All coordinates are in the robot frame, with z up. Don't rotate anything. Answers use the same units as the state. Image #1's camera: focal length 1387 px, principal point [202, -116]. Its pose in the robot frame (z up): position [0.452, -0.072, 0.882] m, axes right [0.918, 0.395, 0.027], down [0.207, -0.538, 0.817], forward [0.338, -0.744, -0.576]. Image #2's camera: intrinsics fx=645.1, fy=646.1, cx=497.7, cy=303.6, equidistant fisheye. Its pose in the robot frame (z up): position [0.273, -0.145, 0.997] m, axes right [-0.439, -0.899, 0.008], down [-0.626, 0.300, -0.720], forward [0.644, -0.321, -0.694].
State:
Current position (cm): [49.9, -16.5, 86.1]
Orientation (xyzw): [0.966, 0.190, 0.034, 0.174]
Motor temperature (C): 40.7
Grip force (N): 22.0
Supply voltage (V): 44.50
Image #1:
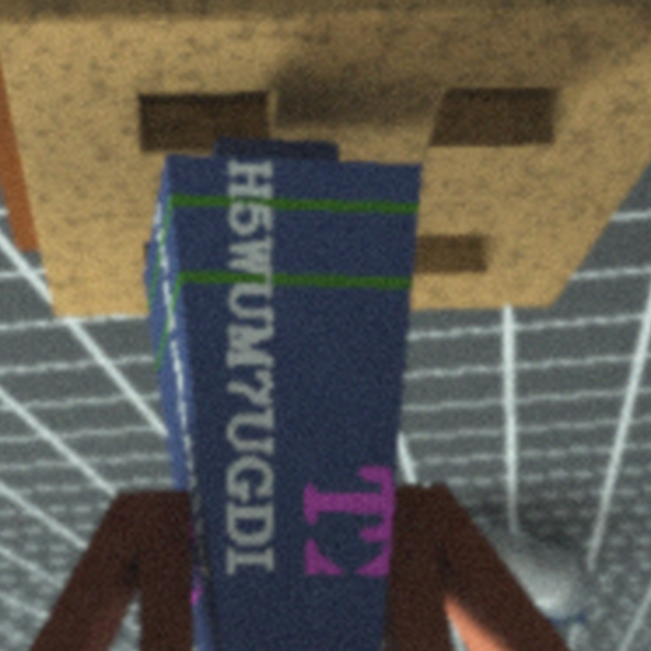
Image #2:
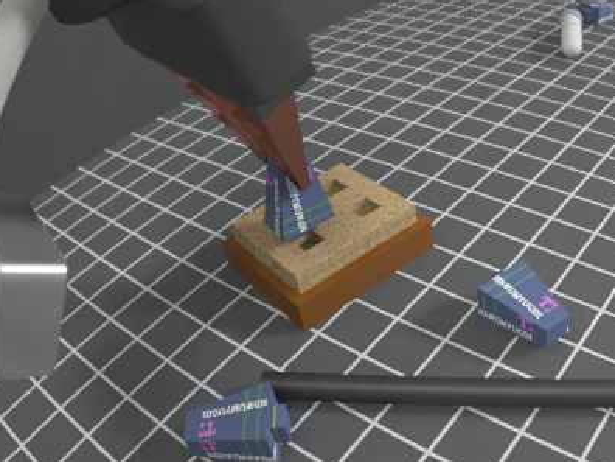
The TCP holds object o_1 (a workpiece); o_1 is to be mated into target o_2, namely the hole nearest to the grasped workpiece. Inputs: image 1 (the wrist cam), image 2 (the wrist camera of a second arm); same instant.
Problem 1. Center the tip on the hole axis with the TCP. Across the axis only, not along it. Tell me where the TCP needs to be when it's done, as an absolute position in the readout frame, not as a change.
[49.4, -16.6, 86.1]
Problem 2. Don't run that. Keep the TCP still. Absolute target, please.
[49.9, -16.5, 86.1]
